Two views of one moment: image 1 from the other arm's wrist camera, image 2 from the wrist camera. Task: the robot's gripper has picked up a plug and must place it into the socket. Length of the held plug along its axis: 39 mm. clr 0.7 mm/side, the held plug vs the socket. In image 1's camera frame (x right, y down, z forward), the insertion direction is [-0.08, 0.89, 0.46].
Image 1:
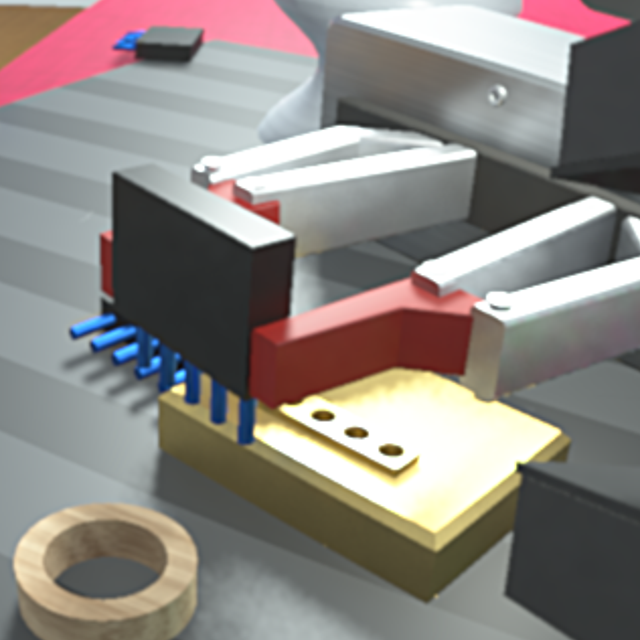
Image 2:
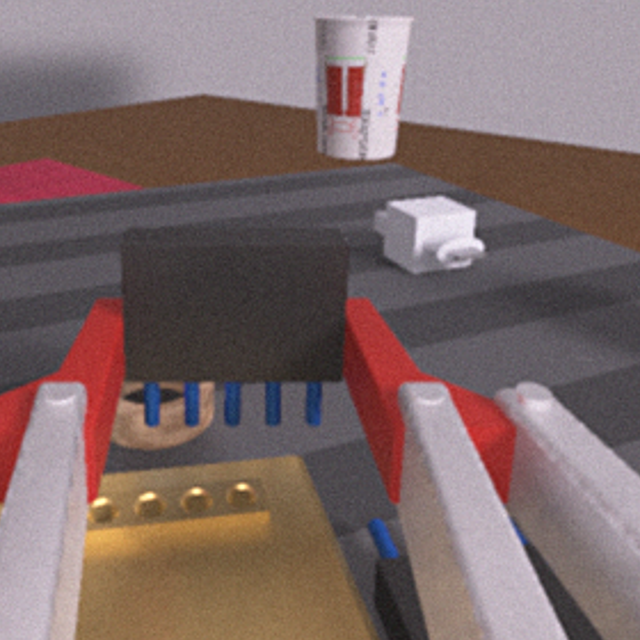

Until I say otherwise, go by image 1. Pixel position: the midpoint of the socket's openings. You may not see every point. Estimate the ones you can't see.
(323, 415)
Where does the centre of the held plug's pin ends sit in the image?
(192, 401)
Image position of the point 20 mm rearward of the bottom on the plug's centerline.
(194, 304)
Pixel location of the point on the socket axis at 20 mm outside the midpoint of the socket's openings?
(331, 321)
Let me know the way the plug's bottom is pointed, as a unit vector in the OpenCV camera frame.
[-0.09, 0.89, 0.46]
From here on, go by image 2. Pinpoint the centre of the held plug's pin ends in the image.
(232, 422)
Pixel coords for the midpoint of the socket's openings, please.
(150, 505)
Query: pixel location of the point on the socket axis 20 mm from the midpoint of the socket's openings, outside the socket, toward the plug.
(147, 402)
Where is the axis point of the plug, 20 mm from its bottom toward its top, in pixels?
(233, 330)
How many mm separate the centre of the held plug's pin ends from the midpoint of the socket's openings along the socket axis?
2.5 mm
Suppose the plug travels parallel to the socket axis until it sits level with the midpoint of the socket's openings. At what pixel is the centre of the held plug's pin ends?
(232, 433)
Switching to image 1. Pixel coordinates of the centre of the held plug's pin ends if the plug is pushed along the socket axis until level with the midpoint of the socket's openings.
(192, 412)
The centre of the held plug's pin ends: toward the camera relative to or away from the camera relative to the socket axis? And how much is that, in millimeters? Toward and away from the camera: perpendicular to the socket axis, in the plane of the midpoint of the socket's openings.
1.3 mm toward
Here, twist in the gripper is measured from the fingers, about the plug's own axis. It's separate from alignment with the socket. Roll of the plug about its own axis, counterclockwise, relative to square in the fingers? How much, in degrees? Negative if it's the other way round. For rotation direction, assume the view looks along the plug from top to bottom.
0
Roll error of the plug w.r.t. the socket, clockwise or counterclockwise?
Clockwise
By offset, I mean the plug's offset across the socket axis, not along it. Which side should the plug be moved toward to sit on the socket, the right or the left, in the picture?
right
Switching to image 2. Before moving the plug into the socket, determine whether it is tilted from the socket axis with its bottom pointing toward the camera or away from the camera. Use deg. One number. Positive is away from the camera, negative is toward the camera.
0
